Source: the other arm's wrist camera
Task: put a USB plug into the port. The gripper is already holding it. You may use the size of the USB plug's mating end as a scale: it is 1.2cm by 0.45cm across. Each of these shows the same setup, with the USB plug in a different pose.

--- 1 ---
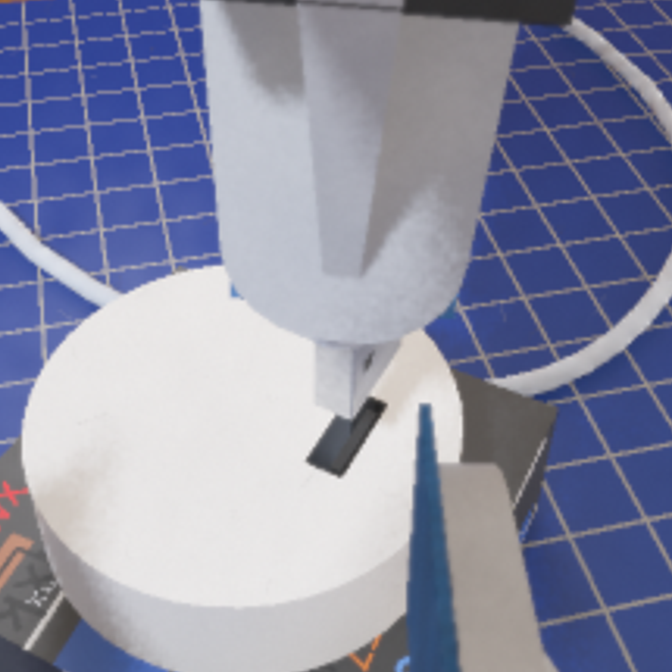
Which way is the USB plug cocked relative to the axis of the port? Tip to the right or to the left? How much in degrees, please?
0°

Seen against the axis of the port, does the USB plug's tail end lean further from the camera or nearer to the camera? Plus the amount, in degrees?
0°

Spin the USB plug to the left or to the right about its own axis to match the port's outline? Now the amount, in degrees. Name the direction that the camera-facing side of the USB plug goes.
1° right

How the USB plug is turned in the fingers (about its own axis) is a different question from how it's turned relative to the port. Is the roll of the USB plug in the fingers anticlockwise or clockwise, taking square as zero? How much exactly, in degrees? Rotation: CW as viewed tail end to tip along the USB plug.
23° clockwise

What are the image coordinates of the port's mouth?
x=347, y=432

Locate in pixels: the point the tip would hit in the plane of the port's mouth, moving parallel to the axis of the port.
x=355, y=451

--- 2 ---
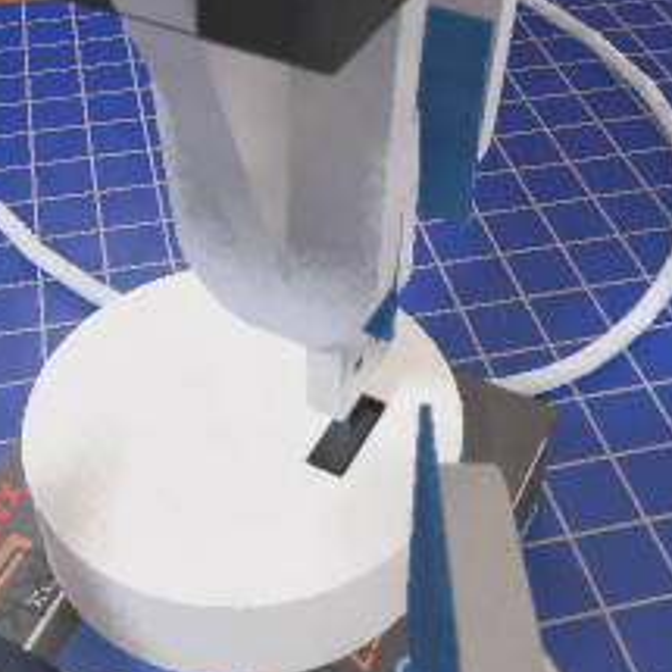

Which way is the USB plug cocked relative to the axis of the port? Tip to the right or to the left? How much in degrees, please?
0°

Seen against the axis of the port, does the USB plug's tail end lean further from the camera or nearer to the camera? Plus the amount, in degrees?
0°

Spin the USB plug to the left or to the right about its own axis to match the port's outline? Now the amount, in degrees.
0°

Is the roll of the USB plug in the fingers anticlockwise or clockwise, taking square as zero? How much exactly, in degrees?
0°

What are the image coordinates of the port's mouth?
x=347, y=432

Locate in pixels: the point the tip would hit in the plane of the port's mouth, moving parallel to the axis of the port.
x=347, y=432

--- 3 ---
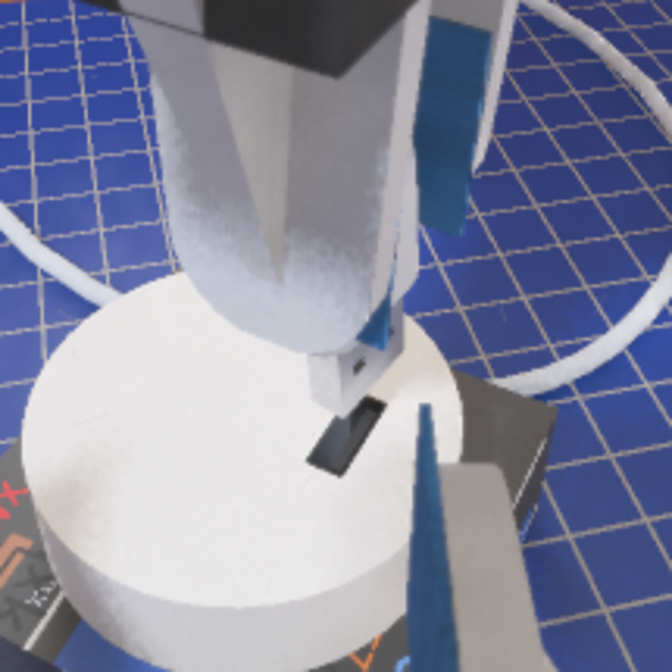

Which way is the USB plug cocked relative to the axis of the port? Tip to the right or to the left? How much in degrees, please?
5° right

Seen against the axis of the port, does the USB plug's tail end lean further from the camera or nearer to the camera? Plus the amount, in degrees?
3° nearer

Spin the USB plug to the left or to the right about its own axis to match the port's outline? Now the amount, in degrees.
10° right

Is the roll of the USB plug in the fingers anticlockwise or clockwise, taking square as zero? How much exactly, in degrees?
10° clockwise

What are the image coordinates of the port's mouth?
x=347, y=432

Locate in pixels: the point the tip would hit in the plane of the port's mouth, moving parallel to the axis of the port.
x=357, y=425

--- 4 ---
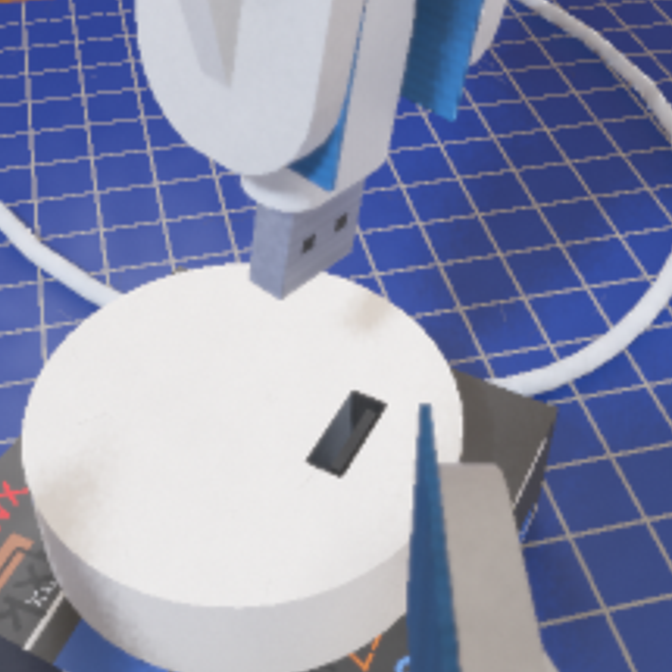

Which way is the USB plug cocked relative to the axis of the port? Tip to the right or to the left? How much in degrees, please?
7° left

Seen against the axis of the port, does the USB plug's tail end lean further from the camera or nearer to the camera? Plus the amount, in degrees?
3° further

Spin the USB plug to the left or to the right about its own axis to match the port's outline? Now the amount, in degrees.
11° right

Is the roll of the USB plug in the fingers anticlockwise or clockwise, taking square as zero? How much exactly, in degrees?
2° anticlockwise

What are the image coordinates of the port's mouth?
x=347, y=432

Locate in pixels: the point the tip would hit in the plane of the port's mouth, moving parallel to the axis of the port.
x=302, y=414

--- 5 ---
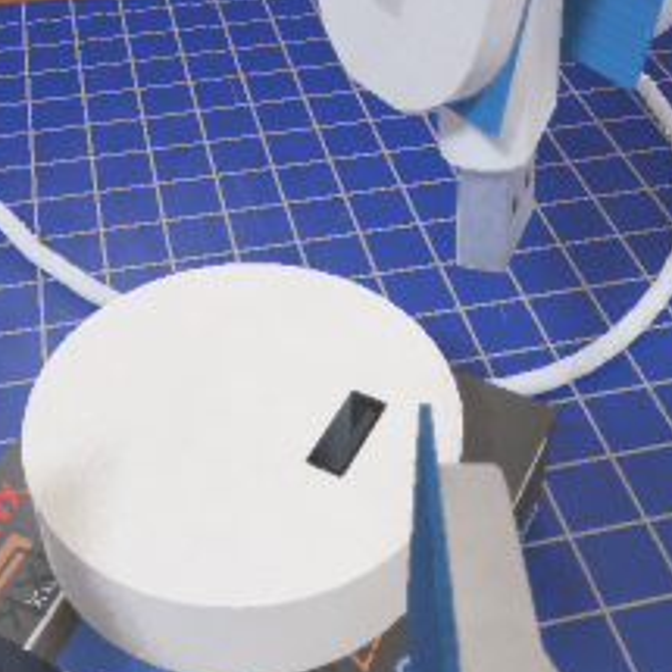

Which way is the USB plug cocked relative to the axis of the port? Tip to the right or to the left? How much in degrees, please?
5° right

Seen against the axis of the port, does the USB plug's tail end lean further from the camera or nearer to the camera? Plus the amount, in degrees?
7° further

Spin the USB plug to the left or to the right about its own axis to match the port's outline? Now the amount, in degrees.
6° left

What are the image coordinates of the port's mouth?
x=347, y=432

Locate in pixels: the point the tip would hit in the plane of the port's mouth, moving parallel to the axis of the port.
x=469, y=431

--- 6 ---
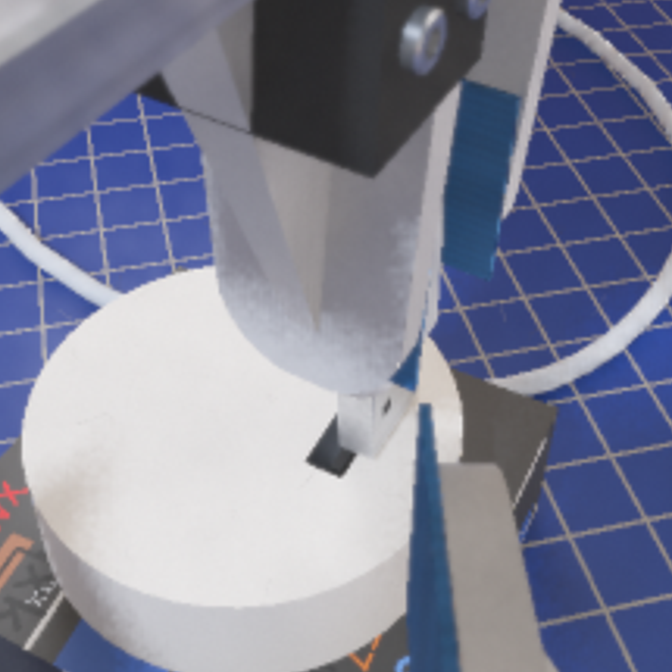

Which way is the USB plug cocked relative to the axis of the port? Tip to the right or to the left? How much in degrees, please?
2° right

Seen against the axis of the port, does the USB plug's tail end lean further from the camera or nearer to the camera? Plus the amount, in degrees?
1° further

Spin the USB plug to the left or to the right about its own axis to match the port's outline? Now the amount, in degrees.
2° right

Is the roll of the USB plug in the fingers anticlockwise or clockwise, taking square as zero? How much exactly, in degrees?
0°

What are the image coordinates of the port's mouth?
x=347, y=432

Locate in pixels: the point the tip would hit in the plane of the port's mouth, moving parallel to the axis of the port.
x=379, y=421

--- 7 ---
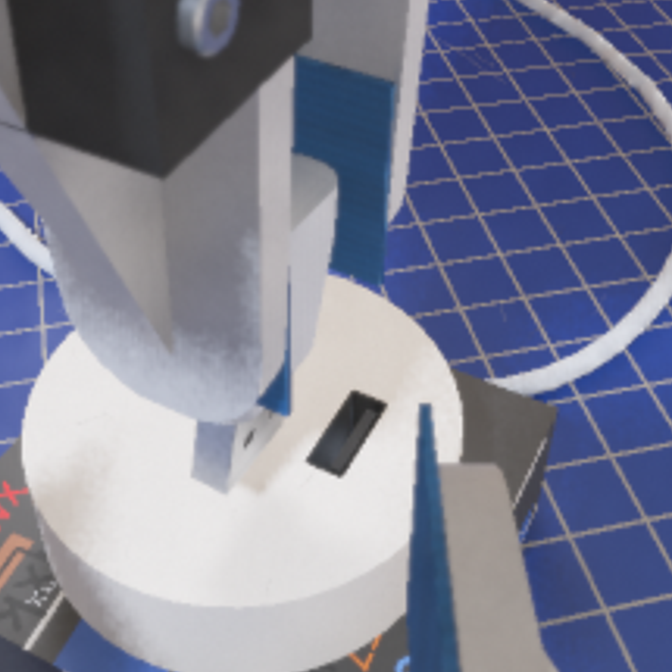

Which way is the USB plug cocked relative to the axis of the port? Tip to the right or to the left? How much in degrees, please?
8° left

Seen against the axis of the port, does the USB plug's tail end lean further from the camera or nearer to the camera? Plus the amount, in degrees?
3° further

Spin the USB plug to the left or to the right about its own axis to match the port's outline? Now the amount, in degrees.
0°

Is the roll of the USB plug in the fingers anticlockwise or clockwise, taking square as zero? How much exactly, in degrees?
0°

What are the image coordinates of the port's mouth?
x=347, y=432

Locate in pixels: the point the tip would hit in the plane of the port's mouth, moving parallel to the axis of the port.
x=240, y=490

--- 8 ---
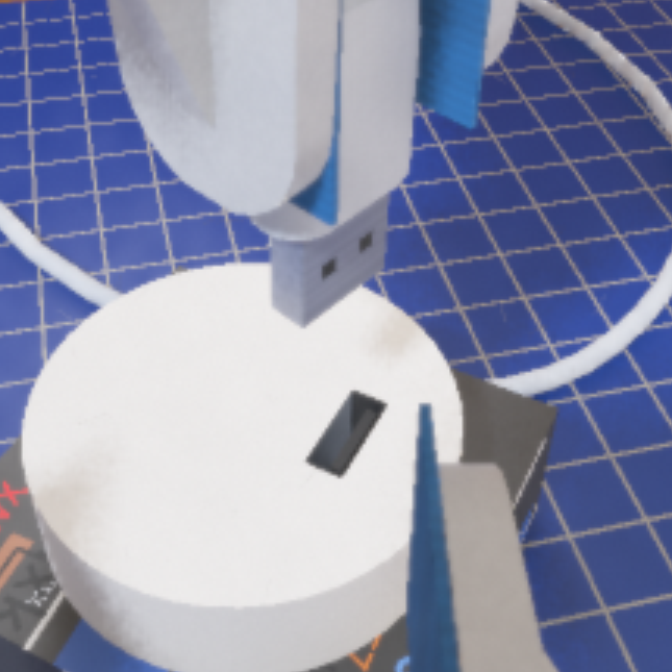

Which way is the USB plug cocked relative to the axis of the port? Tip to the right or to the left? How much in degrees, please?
0°

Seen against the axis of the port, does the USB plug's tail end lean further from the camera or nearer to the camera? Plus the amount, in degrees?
1° further

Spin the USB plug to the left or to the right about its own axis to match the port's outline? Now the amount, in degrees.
15° right

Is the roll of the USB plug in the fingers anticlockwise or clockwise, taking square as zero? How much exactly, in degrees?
0°

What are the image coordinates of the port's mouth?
x=347, y=432

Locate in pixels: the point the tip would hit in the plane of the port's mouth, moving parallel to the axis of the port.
x=326, y=453
